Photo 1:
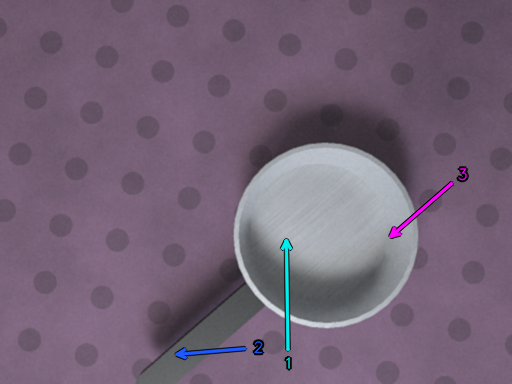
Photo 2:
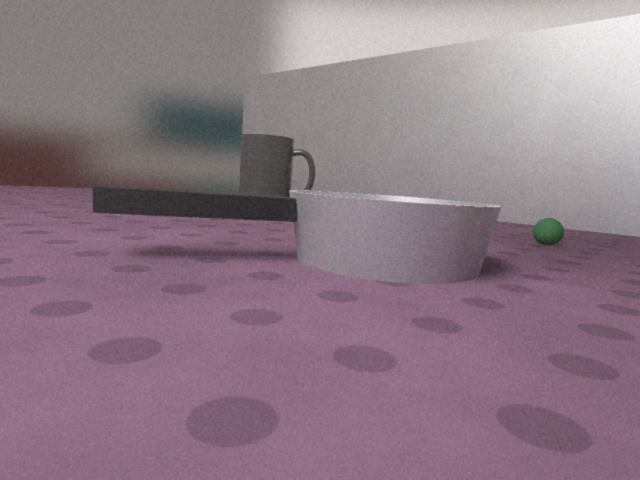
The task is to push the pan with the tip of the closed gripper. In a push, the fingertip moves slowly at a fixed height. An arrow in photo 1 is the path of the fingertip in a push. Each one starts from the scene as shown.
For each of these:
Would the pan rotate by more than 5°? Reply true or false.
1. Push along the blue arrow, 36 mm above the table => true
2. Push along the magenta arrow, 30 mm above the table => true
